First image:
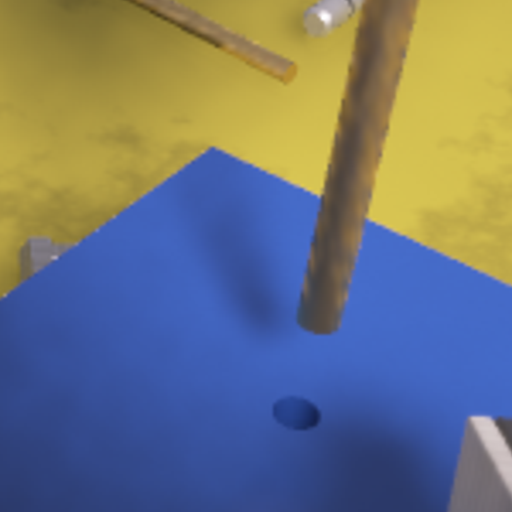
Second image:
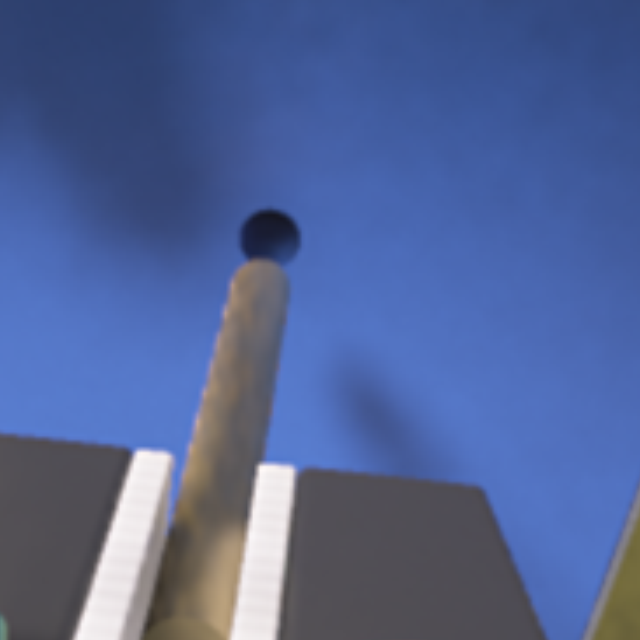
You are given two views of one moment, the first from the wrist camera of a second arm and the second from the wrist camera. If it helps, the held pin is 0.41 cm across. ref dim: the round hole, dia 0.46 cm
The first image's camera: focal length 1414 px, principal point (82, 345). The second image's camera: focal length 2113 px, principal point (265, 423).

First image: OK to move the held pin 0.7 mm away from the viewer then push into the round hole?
Not yet. That move goes the wrong way. Shift the held pin 0.7 mm toward the viewer. Then push it straight in.
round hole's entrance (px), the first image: (296, 413)
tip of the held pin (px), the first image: (318, 320)
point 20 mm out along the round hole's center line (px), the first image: (334, 246)
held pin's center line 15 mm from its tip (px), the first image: (349, 183)
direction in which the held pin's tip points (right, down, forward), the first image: [-0.06, 0.75, 0.66]
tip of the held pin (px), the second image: (261, 288)
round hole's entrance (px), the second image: (269, 239)
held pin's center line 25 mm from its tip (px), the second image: (237, 405)
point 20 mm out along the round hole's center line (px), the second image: (253, 315)
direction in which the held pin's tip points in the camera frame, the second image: [0.05, -0.33, 0.94]
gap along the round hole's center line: 11.2 mm
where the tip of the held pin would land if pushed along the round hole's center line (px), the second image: (269, 248)
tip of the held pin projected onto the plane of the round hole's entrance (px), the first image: (298, 408)
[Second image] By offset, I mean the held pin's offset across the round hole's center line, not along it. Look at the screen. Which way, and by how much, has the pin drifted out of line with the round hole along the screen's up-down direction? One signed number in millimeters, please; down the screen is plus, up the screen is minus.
+0.7 mm
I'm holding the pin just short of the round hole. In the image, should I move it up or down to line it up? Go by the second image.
up
